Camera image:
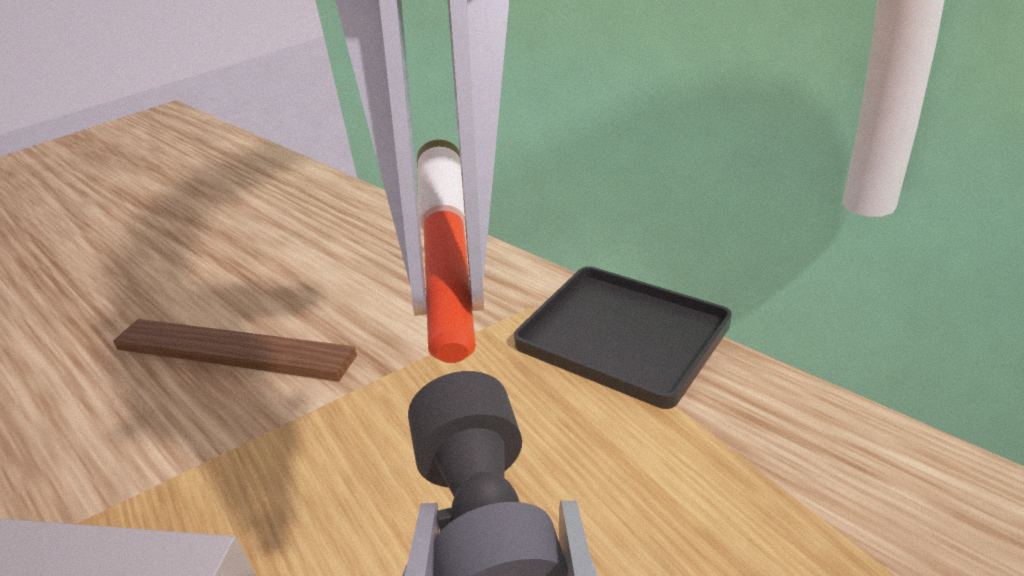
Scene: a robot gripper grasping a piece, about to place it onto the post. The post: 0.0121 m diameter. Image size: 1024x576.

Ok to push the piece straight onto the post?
No. Tilt the piece's back end 8° left and 9° away from the camera, pivoting on its leading end. Shift the piece 1 mm left and 4 mm away from the camera. Then slide it straight on.
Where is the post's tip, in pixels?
(452, 353)
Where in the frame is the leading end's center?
(458, 407)
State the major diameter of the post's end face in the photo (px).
32 px
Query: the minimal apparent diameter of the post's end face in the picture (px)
20 px
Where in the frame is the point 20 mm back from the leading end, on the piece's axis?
(476, 478)
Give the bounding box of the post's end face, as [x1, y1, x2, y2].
[436, 342, 468, 363]
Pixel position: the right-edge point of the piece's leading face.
(507, 398)
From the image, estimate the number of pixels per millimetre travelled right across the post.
4.0
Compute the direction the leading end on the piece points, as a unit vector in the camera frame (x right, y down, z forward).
[-0.24, -0.59, 0.77]
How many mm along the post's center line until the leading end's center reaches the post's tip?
19 mm
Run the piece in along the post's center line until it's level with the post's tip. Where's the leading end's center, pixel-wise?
(453, 342)
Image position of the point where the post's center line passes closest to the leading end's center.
(456, 417)
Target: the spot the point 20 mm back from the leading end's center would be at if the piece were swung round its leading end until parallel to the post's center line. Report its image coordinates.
(464, 488)
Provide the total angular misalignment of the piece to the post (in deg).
12°
